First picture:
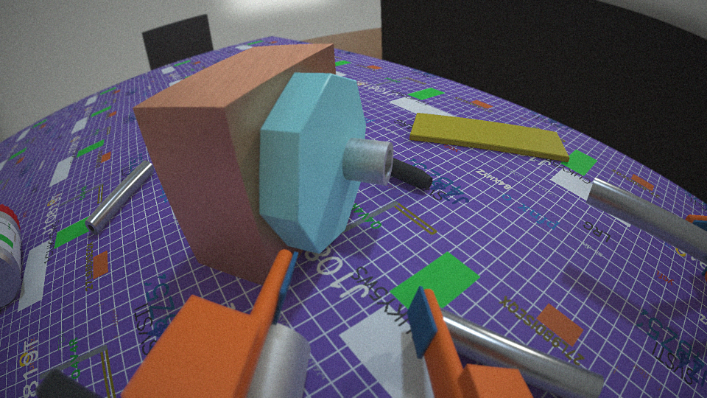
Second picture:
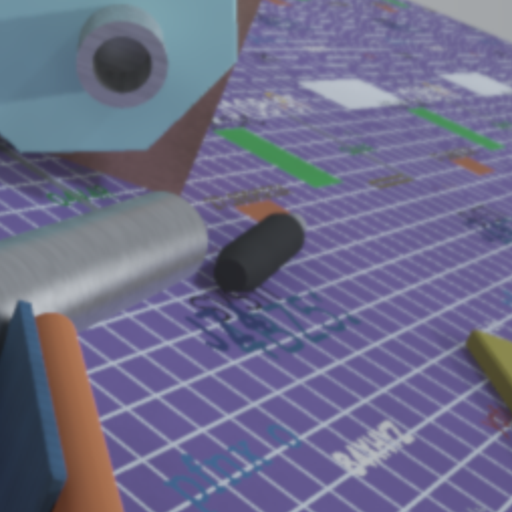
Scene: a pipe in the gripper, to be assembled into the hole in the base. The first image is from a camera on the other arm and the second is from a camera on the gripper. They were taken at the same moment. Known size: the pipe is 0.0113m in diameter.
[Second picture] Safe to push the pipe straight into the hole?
No. Swing the pipe's back end 25 deg to the right and 10 deg toward the bottom of the picture, pivoting on its tip. Move the pipe 3.9 mm to the left. Then push it straight in.
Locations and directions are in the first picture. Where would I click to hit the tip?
(590, 190)
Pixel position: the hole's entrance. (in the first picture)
(388, 164)
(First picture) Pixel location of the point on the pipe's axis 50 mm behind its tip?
(692, 240)
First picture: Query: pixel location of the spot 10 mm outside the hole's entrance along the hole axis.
(412, 167)
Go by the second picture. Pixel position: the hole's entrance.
(121, 65)
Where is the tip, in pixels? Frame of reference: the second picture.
(163, 237)
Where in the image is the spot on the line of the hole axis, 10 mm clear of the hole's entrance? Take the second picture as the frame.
(122, 78)
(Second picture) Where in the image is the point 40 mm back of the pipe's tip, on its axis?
(3, 301)
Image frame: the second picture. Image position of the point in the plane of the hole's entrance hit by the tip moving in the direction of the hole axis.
(142, 64)
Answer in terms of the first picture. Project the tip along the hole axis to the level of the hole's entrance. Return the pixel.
(390, 156)
